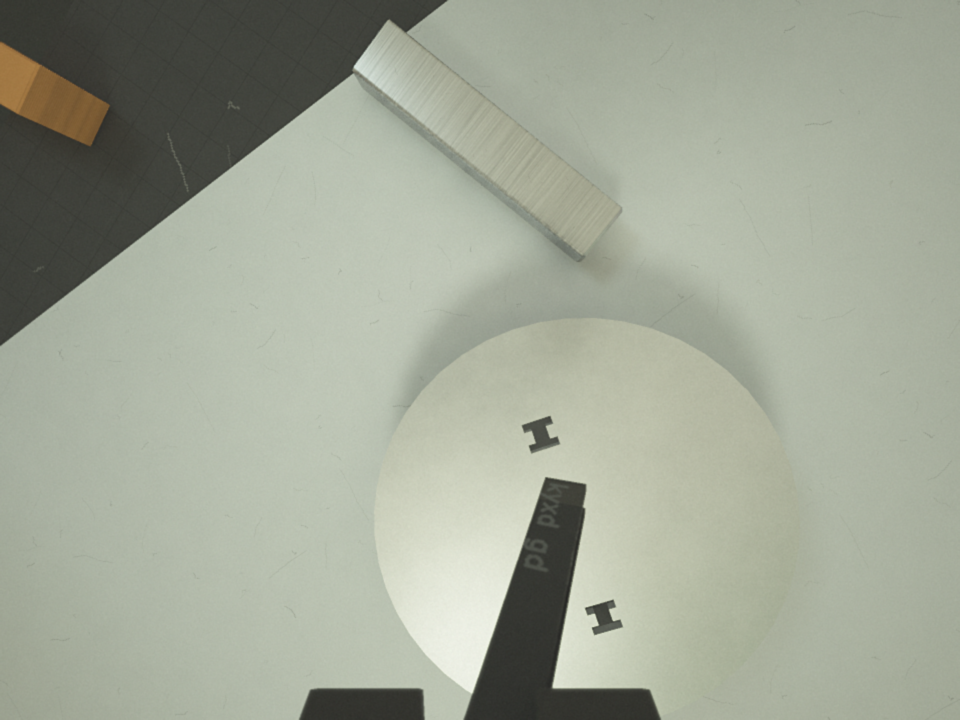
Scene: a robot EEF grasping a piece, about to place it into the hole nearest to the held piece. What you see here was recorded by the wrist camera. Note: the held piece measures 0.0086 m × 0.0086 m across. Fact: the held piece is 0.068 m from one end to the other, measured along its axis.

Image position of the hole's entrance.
[540, 434]

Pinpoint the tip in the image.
[565, 494]

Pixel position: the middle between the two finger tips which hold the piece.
[479, 718]

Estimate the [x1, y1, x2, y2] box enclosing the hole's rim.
[522, 416, 559, 452]

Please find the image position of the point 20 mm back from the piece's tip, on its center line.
[546, 570]

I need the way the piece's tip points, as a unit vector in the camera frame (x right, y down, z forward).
[0.34, -0.40, 0.85]

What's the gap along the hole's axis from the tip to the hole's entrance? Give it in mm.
Can't tell exactly when looking along the axis: roughly 23 to 37 mm. A side view would settle it.

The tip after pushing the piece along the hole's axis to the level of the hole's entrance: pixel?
[550, 451]

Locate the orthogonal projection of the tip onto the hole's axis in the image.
[552, 471]

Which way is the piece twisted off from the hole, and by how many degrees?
Clockwise, 20°

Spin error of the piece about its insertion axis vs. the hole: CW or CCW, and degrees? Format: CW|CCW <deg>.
CW 20

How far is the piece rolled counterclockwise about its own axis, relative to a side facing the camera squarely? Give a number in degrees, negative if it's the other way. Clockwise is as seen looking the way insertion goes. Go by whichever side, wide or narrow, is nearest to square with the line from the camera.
10

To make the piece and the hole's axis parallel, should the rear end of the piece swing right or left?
right

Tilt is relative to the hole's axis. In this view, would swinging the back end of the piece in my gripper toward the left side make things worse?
Yes

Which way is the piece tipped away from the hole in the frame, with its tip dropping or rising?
rising

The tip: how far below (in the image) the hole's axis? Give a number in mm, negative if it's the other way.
5.1

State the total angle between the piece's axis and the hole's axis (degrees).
26°
